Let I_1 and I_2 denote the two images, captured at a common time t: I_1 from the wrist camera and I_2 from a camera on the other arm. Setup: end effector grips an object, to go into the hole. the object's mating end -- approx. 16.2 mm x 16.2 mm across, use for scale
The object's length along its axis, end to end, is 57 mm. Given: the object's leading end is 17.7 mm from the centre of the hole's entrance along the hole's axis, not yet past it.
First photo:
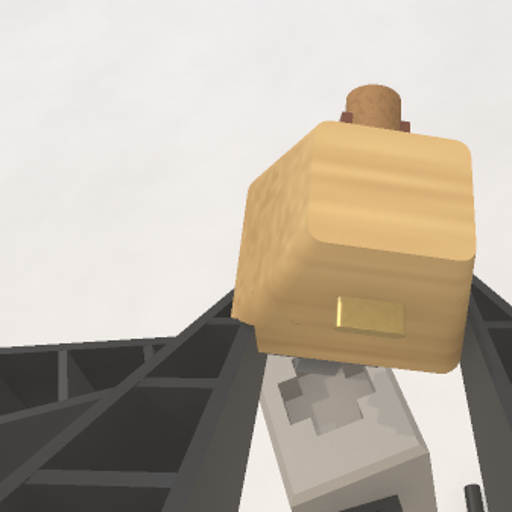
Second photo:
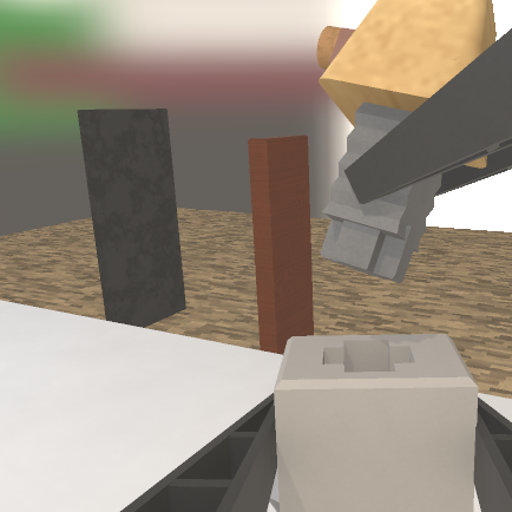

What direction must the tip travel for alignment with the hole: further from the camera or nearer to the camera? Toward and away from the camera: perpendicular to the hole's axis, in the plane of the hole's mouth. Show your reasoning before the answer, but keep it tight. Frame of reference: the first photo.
The first photo: tip at [316, 332], hole at [326, 387]
The second photo: tip at [361, 270], hole at [367, 354]
Let g be the gap along the axis, d the offset away from the first photo's camera, and s the offset to the right in the first photo
s ≈ 1.4 mm
In the first photo it looks 10.1 mm out along the axis: 0.51 g + 0.86 d - 0.01 s = 10.1
In the second photo it looks 17.0 mm out along the axis: 0.94 g + 0.01 d + 0.35 s = 17.0
Solving: g = 17.5 mm, d = 1.4 mm
So: nearer
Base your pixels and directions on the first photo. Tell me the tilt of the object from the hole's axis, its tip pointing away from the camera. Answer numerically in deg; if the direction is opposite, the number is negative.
19
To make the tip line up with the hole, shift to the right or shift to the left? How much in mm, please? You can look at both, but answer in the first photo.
1.4 mm left
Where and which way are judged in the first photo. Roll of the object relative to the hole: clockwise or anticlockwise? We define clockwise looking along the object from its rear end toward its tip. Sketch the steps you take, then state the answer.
Across its tip, its midline runs from [277, 328] to [356, 337]
Matched to the hole, that would run from [278, 342] to [353, 323]
So it's rolled about 22° clockwise
So: clockwise
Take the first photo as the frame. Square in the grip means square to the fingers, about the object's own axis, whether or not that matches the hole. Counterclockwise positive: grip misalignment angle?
-2°
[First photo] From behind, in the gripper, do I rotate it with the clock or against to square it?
against
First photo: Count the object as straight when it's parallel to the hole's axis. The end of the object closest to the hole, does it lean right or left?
It leans left.
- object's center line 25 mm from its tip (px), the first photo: [343, 282]
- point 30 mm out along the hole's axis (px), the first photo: [300, 302]
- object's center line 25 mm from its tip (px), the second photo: [400, 153]
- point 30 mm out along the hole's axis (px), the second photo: [366, 209]
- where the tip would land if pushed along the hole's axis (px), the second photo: [361, 352]
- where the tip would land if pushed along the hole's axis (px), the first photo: [330, 380]
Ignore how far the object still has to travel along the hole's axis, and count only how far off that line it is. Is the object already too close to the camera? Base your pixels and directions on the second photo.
No
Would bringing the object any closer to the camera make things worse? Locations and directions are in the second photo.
No
